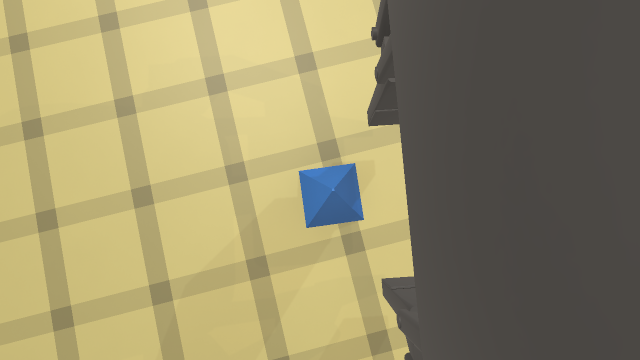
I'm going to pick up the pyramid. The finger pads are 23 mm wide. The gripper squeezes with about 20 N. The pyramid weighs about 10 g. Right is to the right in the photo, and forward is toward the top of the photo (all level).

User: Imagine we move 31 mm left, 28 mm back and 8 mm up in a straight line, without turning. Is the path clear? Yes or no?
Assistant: Yes
